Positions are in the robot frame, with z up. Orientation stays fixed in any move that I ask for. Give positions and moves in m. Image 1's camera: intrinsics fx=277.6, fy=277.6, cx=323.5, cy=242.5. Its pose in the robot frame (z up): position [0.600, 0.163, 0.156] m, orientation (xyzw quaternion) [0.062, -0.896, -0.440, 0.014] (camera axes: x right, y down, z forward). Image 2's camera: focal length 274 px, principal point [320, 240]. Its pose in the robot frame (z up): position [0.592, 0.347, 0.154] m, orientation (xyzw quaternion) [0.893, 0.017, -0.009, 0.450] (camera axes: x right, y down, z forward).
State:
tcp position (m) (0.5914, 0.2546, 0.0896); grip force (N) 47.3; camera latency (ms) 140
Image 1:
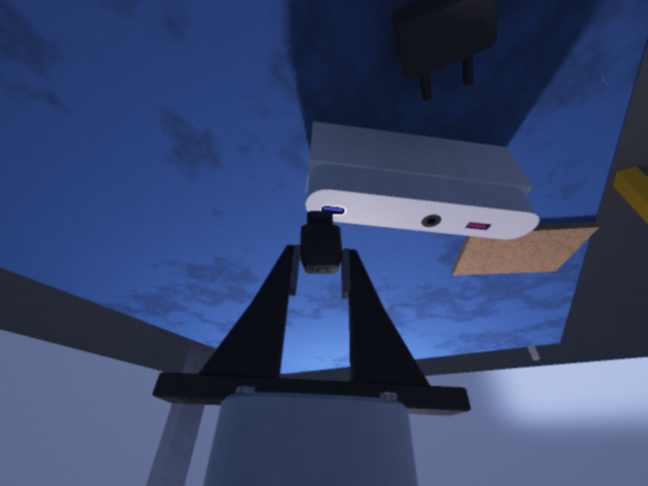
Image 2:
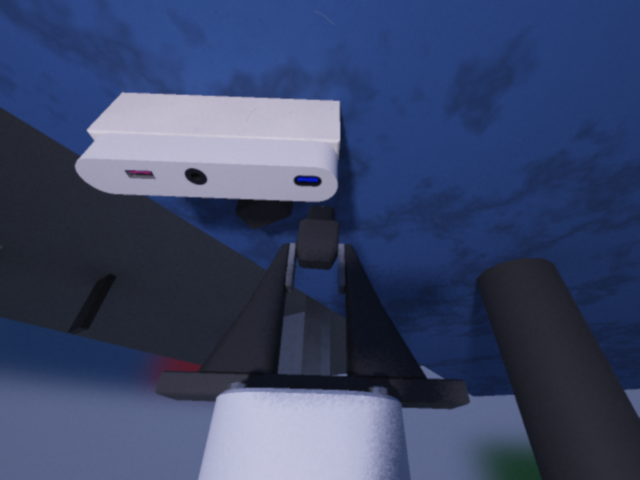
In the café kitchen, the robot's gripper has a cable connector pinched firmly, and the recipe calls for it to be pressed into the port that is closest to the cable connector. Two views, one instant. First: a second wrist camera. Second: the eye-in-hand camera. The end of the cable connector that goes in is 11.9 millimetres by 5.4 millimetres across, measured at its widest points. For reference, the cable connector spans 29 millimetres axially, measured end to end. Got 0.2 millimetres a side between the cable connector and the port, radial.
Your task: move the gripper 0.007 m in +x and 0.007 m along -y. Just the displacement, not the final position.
(0.0070, -0.0070, 0.0000)

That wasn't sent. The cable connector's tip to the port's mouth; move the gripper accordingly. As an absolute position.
(0.5842, 0.2619, 0.0788)
